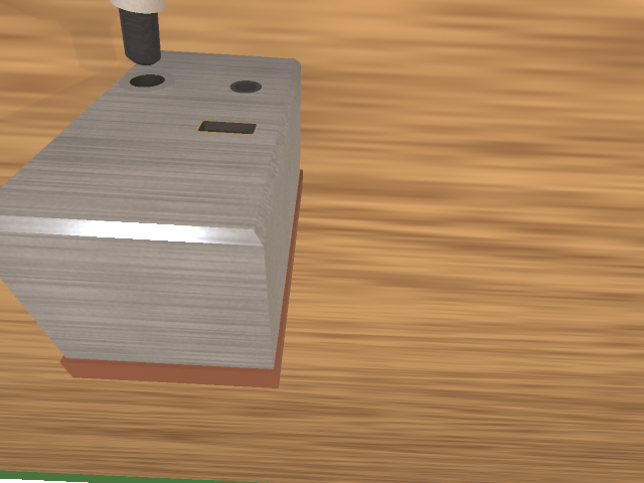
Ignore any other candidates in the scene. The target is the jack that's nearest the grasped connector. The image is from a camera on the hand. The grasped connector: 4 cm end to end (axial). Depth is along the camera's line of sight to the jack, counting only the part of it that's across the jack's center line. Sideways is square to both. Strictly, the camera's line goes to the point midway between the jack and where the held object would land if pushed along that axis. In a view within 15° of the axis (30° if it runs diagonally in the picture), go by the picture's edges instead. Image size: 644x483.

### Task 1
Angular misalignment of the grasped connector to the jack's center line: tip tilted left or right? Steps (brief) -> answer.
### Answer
Tip at (143, 59)
10 mm back along its center line: (139, 19)
If it were straight, that would be at (132, 17)
The difference has a component of 6.1 px right
At about 4.3 px/mm, that's 6.1 / 4.3 = 1.4 mm
Its back end leans asin(1.4 / 10) = 8° that way, so its tip points left
Answer: left
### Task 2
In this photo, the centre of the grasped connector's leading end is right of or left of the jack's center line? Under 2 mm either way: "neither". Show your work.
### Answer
Tip at (143, 59), jack at (147, 80)
Gap along the axis ≈ 5.2 mm
Pushed straight in, it lands at (148, 79)
Its miss has a component of 1.8 px right
Scale that way ≈ 3.86 px/mm
Offset = 1.8 / 3.86 = 0.5 mm
Answer: neither
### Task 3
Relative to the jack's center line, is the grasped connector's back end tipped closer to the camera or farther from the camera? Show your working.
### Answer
If it were straight, the grasped connector would be seen about 72° from end-on
It's seen about 64° from end-on
Its back end leans 72 - 64 = 8° closer to the camera, so its tip points farther from the camera
Answer: closer
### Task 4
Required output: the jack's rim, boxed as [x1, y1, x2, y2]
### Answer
[129, 74, 165, 87]
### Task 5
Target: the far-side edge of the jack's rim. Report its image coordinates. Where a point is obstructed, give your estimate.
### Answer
(145, 74)
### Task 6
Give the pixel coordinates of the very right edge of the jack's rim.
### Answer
(164, 78)
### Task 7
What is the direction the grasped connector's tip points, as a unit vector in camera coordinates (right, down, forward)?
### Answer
[-0.24, 0.64, 0.73]
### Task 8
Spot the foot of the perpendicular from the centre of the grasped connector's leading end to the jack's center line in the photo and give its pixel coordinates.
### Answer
(142, 61)
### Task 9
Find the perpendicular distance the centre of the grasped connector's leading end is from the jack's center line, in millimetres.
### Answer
1.0 mm
